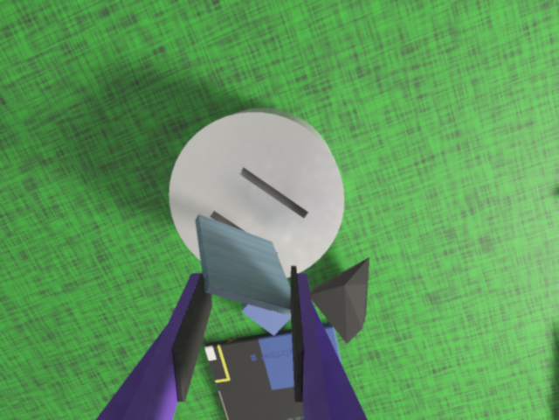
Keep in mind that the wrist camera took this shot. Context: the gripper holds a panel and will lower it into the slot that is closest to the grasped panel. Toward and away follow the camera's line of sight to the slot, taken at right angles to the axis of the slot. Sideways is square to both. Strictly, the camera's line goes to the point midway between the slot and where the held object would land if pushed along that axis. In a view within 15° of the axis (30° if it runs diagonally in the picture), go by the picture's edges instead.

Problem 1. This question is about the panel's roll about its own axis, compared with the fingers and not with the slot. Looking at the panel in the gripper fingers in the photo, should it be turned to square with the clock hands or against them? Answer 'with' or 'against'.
against
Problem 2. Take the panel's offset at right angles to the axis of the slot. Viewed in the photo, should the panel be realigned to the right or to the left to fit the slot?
Right
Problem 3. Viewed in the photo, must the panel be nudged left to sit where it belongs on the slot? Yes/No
No
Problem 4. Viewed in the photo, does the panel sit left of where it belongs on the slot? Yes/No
Yes
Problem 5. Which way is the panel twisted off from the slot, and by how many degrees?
Counterclockwise, 4°
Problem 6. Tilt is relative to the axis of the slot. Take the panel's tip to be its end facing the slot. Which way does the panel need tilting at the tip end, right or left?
Right
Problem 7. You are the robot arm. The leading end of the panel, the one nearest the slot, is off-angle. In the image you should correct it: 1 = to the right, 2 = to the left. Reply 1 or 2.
1
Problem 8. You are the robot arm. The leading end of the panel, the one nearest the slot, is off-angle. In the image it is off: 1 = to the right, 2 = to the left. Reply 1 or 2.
2
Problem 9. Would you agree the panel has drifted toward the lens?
Yes
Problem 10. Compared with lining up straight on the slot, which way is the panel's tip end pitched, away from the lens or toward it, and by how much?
Toward the lens, 7°
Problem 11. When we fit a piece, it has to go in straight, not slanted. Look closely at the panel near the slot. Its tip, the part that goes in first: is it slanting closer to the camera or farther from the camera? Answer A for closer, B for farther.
A
